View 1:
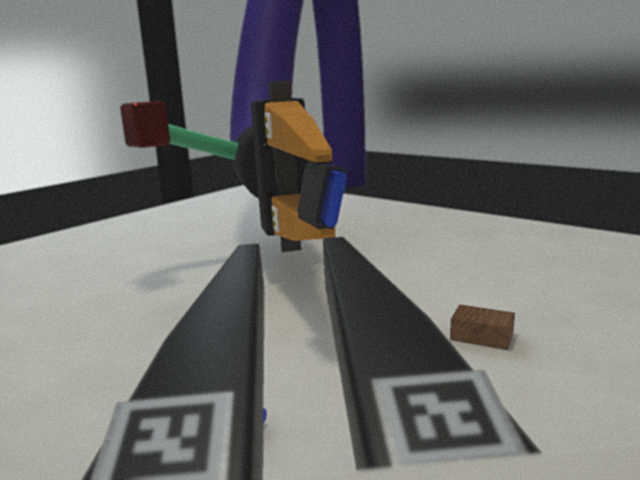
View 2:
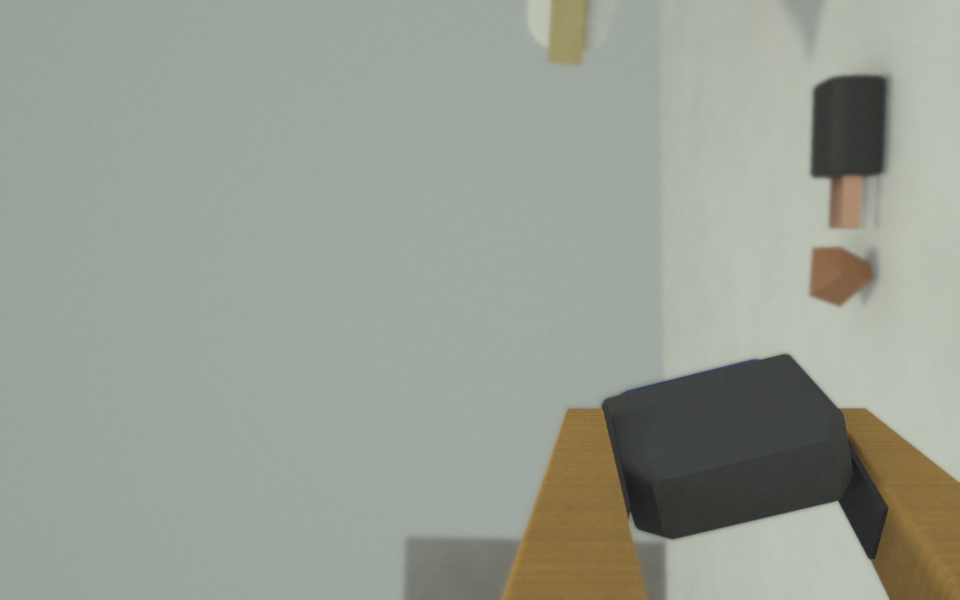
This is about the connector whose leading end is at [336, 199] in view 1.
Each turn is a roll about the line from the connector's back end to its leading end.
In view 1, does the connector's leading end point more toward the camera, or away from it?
Toward
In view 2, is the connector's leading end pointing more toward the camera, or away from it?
Away
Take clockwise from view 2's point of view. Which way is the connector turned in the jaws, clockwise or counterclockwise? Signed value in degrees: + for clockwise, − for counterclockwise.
-15
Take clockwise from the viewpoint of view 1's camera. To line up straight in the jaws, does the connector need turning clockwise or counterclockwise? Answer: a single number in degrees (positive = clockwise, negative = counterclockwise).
-15
